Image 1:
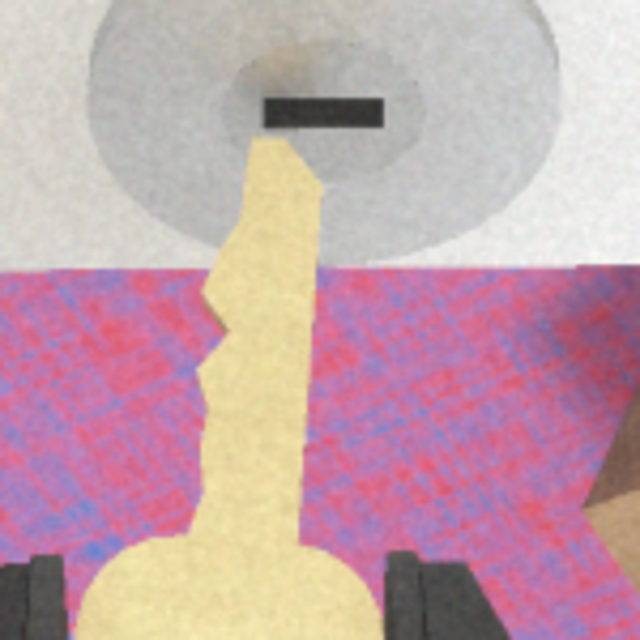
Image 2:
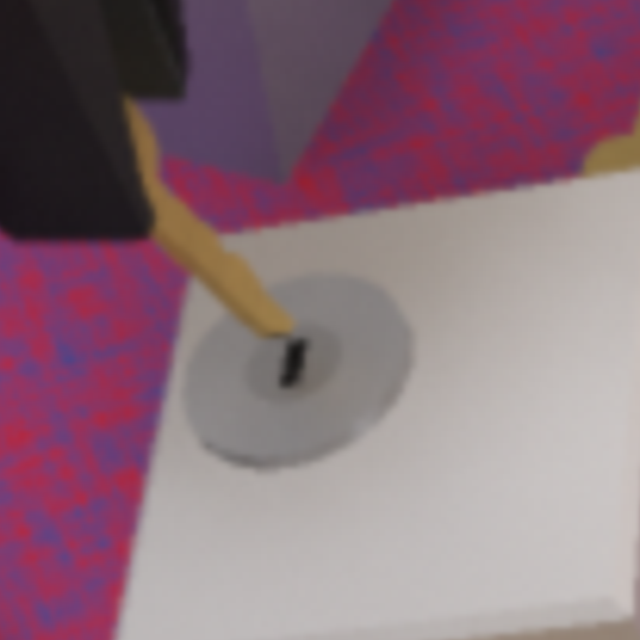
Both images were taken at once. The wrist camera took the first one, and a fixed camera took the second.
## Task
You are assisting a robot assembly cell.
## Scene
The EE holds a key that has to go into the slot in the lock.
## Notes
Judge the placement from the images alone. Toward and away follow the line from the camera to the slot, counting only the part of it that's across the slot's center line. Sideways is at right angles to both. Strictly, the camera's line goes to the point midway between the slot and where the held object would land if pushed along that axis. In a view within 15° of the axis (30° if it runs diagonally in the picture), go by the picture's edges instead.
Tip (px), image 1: (268, 145)
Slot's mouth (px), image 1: (323, 112)
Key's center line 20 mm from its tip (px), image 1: (245, 444)
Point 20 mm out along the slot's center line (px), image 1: (324, 358)
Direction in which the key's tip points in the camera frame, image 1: [0.08, -0.92, 0.39]
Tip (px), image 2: (286, 330)
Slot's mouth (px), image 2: (293, 363)
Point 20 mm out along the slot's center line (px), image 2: (228, 256)
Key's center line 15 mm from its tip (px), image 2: (206, 254)
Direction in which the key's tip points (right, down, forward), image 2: [0.52, 0.53, 0.67]
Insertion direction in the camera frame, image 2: [0.23, 0.53, 0.82]
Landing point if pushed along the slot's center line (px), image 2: (293, 342)
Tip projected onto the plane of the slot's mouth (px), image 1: (269, 118)

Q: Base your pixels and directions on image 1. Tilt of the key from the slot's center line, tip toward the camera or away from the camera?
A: Toward

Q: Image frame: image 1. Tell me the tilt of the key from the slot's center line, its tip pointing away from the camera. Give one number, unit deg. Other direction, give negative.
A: -18

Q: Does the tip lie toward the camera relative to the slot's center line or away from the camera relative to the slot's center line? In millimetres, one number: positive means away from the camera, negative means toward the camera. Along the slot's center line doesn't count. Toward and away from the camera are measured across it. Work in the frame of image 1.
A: 0.5

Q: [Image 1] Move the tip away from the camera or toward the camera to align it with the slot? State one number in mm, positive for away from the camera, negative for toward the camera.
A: -0.5

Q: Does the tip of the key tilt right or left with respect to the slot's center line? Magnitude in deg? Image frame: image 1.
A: 4 degrees right

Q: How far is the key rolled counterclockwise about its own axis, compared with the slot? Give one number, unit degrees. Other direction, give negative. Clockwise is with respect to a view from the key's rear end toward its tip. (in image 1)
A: -2
